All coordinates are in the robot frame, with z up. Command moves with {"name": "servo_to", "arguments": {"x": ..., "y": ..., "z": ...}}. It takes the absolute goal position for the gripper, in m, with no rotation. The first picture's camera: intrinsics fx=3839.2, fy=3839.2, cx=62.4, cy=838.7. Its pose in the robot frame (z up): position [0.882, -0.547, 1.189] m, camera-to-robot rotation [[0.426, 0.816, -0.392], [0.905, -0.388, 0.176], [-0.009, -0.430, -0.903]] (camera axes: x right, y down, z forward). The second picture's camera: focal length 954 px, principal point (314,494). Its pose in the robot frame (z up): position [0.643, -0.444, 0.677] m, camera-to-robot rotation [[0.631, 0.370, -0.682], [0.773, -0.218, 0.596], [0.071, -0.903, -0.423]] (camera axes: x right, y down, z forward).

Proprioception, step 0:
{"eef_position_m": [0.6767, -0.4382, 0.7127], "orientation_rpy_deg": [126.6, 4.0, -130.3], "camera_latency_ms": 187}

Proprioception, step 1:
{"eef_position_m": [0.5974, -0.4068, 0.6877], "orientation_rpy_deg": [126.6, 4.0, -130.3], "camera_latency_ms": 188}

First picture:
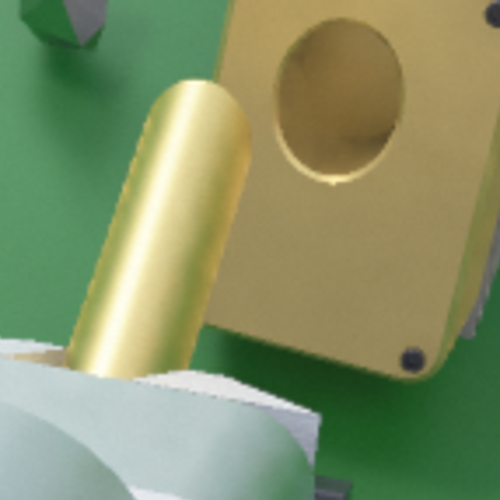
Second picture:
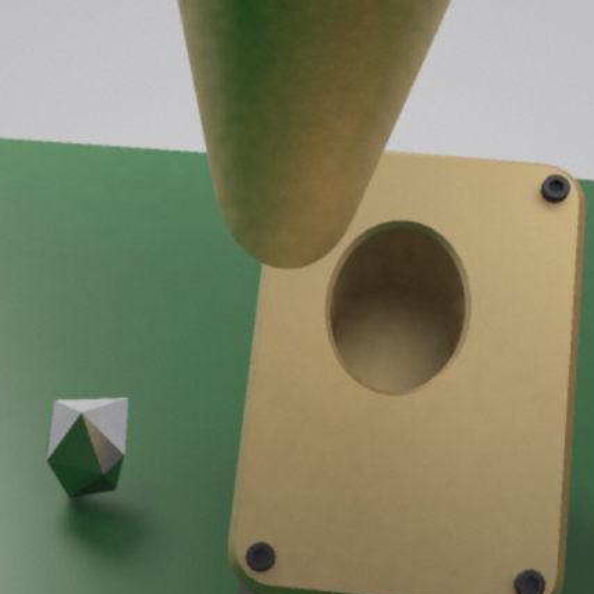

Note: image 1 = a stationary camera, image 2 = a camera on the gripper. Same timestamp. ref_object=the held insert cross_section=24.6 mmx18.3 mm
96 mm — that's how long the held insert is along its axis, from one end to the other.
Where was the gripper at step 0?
[0.6767, -0.4382, 0.7127]
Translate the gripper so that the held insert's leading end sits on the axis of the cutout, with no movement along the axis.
{"name": "servo_to", "arguments": {"x": 0.6086, "y": -0.3956, "z": 0.6872}}
